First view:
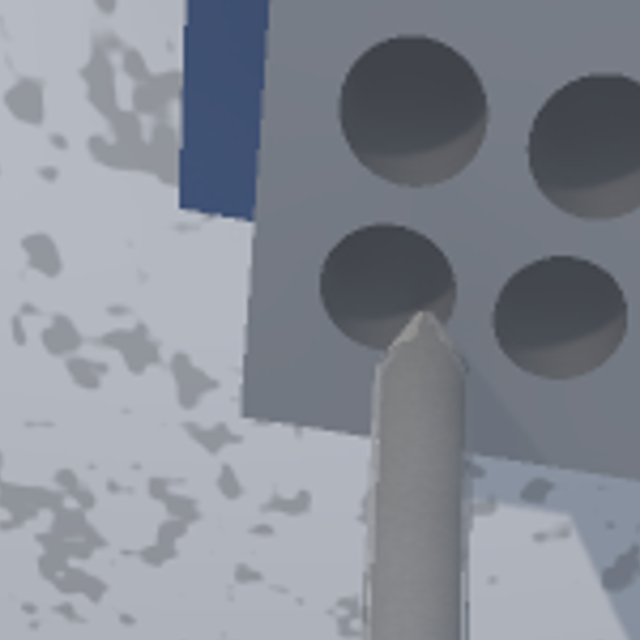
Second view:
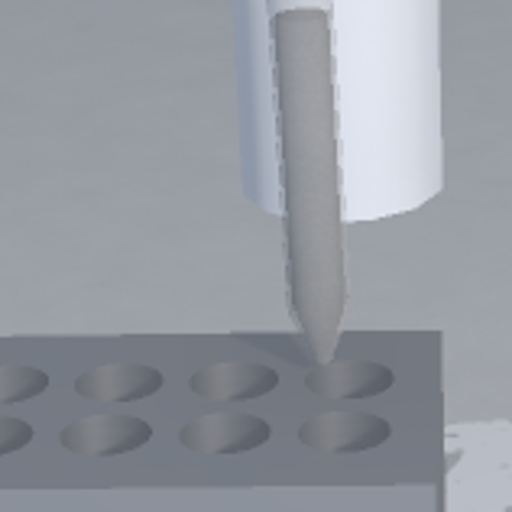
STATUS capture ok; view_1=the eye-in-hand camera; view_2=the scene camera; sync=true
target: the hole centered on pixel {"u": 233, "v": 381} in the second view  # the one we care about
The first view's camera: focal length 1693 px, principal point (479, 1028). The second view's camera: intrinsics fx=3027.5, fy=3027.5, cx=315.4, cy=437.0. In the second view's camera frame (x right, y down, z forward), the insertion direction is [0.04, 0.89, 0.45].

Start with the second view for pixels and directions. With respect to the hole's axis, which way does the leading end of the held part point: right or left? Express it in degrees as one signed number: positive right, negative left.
1

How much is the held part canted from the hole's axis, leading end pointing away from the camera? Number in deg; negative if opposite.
-5

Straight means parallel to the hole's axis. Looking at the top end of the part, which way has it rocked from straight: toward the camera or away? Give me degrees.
Away from the camera, 5°
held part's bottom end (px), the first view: (425, 321)
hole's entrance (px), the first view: (560, 319)
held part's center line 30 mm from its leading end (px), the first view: (417, 566)
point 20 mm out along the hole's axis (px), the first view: (563, 457)
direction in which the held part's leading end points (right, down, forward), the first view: [0.01, -0.87, 0.49]
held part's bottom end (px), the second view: (322, 361)
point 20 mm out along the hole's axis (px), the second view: (226, 246)
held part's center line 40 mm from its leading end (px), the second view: (304, 77)
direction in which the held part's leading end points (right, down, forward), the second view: [0.06, 0.93, 0.37]
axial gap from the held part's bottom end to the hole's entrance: 2.2 mm
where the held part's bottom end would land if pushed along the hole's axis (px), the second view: (323, 376)
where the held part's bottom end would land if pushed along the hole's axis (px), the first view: (426, 306)
